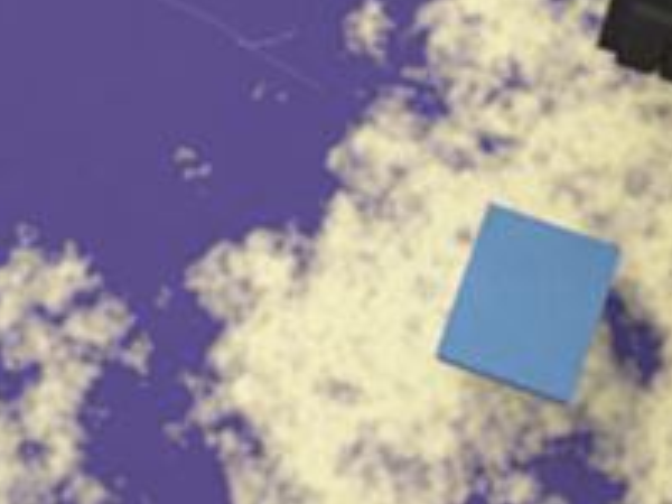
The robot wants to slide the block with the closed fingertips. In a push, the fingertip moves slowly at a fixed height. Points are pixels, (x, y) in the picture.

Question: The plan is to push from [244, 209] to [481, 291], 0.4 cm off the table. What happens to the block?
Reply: It slides along with almost no turn.

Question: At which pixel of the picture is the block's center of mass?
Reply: [527, 305]

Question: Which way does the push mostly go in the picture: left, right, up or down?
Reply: right
